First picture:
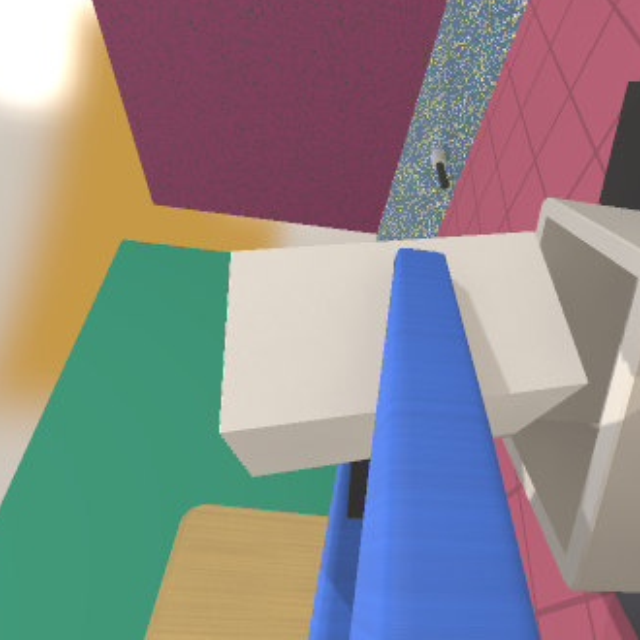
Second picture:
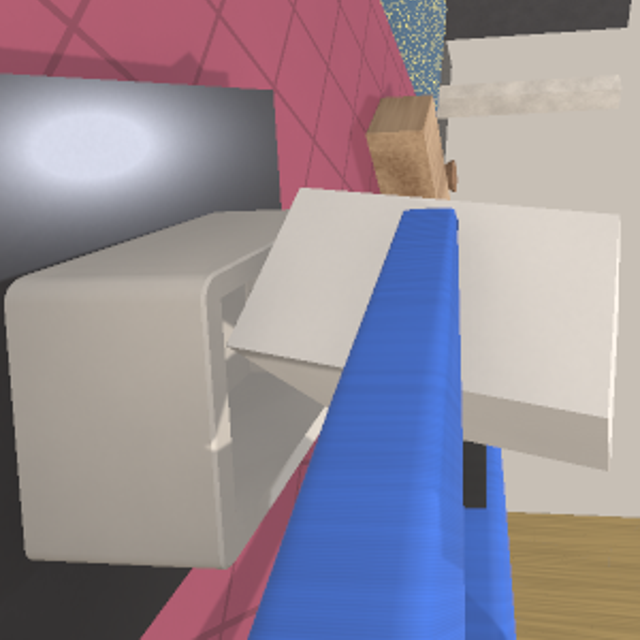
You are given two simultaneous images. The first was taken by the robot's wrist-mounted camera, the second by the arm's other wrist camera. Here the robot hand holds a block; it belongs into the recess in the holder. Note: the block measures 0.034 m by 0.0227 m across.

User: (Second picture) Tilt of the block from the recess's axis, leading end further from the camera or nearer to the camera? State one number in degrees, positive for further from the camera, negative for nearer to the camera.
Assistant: +7

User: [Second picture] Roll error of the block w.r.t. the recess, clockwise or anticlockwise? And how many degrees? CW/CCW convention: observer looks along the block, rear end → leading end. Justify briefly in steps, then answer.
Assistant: Across its leading end, its midline runs from x=288, y=384 to x=343, y=242
Matched to the recess, that would run from x=316, y=378 to x=319, y=235
So it's rolled about 41° clockwise
=> 41 deg clockwise

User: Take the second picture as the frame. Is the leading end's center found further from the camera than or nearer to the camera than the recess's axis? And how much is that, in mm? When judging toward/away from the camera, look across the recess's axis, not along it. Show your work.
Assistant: The second picture: leading end at x=317, y=307, recess at x=300, y=344
The first picture: leading end at x=521, y=342, recess at x=554, y=362
Let g be the gap along the axis, d the offset away from the second picture's camera, and s the offset downward in the second picture
s ≈ -5.4 mm
In the second picture it looks 2.1 mm out along the axis: 0.92 g + 0.4 d + 0.01 s = 2.1
In the first picture it looks 5.3 mm out along the axis: 0.9 g - 0.34 d - 0.28 s = 5.3
Solving: g = 3.3 mm, d = -2.3 mm
=> 2.3 mm nearer
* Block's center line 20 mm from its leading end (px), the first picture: x=405, y=355
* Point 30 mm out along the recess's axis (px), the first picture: x=366, y=343
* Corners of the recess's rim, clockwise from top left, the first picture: x=546, y=215, x=639, y=278, x=565, y=556, x=501, y=416
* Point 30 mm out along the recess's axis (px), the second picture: x=489, y=343
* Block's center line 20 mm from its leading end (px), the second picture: x=438, y=326
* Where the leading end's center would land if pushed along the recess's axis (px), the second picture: x=297, y=307
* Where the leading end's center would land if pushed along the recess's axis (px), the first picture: x=540, y=344

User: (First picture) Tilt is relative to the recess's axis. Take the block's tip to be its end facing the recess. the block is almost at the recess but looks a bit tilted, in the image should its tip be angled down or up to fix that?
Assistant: its tip should be angled down.

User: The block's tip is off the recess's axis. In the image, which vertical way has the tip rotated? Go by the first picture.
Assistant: Up
